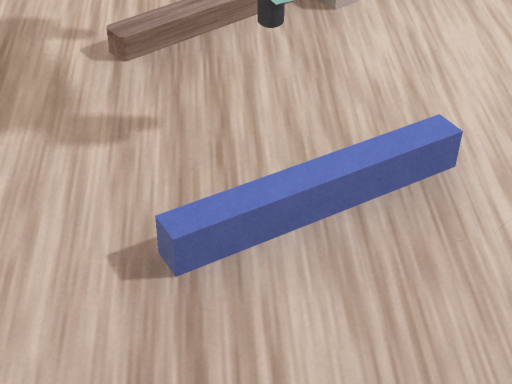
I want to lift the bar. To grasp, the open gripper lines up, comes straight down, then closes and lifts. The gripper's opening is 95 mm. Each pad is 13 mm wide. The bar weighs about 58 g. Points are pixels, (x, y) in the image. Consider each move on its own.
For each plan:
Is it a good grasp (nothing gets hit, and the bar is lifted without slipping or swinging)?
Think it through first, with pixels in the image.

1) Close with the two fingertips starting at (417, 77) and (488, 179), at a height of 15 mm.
Way in: clear.
The fingers overlap it by 7 mm from their tips.
They only catch its edge, so the first finger pushes it aside.
Answer: No.

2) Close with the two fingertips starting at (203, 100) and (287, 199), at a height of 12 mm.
Way in: a finger hits the bar at (293, 183).
Answer: No.

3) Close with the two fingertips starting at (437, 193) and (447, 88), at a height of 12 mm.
Way in: clear.
The fingers overlap it by 10 mm from their tips.
They meet a corner or a slope.
That's too steep for friction to hold.
Answer: No.
